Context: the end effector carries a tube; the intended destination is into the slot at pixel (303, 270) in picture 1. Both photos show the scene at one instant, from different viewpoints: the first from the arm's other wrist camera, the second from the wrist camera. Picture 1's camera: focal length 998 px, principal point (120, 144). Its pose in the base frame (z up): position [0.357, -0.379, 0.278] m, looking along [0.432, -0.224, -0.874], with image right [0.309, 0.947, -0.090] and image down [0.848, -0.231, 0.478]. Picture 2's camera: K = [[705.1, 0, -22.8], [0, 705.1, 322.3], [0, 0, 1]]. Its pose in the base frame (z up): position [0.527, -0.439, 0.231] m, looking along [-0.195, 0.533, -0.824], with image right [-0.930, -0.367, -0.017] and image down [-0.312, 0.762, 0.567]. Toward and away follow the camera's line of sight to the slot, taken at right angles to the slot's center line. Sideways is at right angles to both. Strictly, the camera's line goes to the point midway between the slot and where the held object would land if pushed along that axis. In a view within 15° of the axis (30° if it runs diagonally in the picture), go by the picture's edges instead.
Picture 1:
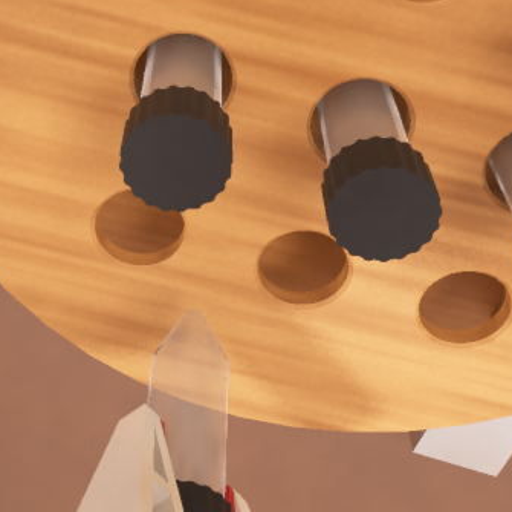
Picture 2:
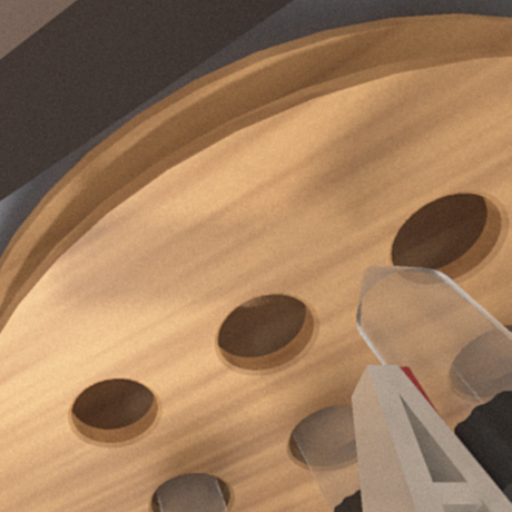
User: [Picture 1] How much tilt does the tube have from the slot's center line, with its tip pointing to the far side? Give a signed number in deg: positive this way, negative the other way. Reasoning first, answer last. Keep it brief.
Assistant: Tip at (193, 315)
30 mm back along its center line: (183, 464)
If it were straight, that would be at (188, 448)
The difference has a component of 17.8 px to the far side
At about 5.16 px/mm, that's 17.8 / 5.16 = 3.4 mm
Its tail end leans asin(3.4 / 30) = 7° that way, so its tip points to the near side
=> -7

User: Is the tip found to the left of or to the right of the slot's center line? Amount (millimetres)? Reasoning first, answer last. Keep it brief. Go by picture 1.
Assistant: Tip at (193, 315), slot at (303, 270)
Gap along the axis ≈ 8.4 mm
Pushed straight in, it lands at (195, 284)
Its miss has a component of 108.6 px left
Scale that way ≈ 5.81 px/mm
Offset = 108.6 / 5.81 = 18.7 mm
=> Left, 18.7 mm

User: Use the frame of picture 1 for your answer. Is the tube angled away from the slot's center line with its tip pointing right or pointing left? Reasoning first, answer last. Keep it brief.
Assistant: Tip at (193, 315)
30 mm back along its center line: (183, 464)
If it were straight, that would be at (188, 448)
The difference has a component of 6.5 px left
At about 7.01 px/mm, that's 6.5 / 7.01 = 0.9 mm
Its tail end leans asin(0.9 / 30) = 2° that way, so its tip points right
=> Right

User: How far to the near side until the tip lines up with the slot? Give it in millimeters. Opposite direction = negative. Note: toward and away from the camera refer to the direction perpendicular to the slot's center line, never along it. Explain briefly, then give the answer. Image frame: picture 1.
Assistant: Picture 1: tip at (193, 315), slot at (303, 270)
Picture 2: tip at (373, 274), slot at (266, 336)
Let g be the gap along the axis, d the offset away from picture 1's camera, and s the offset to the right in picture 1
s ≈ -18.7 mm
In picture 1 it looks 5.6 mm out along the axis: 0.59 g + 0.81 d + 0.07 s = 5.6
In picture 2 it looks -1.5 mm out along the axis: 0.65 g - 0.71 d + 0.28 s = -1.5
Solving: g = 8.4 mm, d = 2.4 mm
=> 2.4
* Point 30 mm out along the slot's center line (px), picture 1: (317, 392)
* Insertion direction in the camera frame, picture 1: [0.09, -0.48, 0.87]
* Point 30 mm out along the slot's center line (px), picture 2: (340, 470)
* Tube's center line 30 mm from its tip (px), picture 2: (485, 397)
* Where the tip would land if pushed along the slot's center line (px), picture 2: (348, 246)
